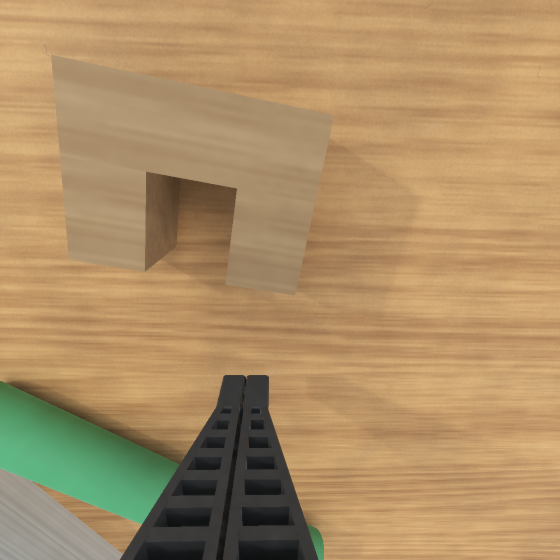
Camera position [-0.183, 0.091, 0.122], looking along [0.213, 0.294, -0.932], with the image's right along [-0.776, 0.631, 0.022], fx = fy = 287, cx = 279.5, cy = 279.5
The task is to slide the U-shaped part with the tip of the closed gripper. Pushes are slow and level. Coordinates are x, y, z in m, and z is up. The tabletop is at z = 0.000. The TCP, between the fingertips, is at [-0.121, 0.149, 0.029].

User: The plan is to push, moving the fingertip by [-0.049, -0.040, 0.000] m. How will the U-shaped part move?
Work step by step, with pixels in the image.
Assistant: The push goes from [246, 387] to [276, 238].
In the image, it goes mostly up.
The center of mass is at [204, 180]. Projected to the push's height, it's at [195, 181].
The push's line passes right of the center of mass.
Pushing up, right of the center of mass, turns it counterclockwise.
Answer: It slides, and turns counterclockwise by about 20° (seen from above).
